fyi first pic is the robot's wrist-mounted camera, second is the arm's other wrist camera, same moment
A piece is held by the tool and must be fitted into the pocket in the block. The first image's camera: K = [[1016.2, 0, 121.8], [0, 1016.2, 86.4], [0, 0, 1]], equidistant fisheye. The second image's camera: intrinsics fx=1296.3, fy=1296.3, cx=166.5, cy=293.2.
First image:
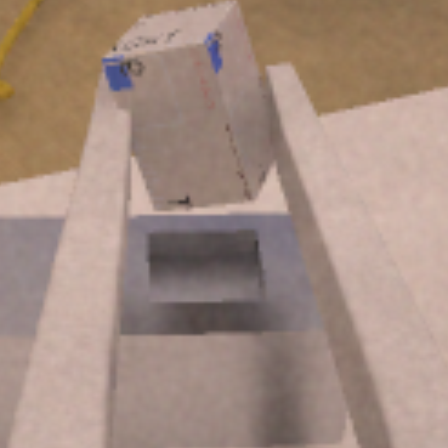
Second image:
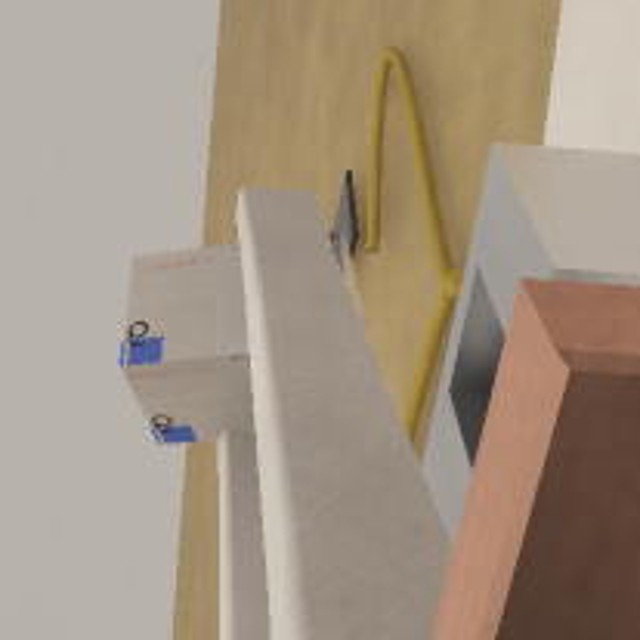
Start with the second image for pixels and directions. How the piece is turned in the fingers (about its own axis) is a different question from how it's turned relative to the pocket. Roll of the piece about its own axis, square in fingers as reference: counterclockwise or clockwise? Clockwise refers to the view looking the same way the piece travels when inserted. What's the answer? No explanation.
clockwise

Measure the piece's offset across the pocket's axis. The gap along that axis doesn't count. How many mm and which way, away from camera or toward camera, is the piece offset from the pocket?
2.3 mm away from the camera.

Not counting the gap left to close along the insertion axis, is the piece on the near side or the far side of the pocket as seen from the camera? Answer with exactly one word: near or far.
far

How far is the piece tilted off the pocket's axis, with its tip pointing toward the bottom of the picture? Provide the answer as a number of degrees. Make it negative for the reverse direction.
-10.6

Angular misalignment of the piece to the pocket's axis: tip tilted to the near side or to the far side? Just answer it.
near side

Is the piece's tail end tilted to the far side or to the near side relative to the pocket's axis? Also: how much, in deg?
far side, 16.1°

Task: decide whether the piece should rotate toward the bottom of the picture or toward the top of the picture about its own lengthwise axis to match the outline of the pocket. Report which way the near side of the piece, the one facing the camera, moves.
up

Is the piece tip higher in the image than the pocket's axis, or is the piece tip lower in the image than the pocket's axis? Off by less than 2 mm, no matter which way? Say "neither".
higher
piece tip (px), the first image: (219, 180)
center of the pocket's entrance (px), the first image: (205, 264)
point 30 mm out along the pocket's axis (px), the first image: (210, 116)
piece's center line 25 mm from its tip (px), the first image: (176, 46)
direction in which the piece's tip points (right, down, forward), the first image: [0.32, 0.89, 0.33]
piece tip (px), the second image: (356, 328)
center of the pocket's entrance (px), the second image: (476, 370)
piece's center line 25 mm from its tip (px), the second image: (167, 348)
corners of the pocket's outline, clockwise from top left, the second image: (477, 263), (509, 346), (475, 482), (448, 391)
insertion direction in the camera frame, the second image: [1.00, 0.08, 0.02]
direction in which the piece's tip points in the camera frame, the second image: [0.96, -0.12, -0.25]
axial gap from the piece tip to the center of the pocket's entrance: 15.0 mm
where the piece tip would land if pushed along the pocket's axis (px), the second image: (473, 337)
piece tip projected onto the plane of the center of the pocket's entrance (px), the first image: (216, 250)
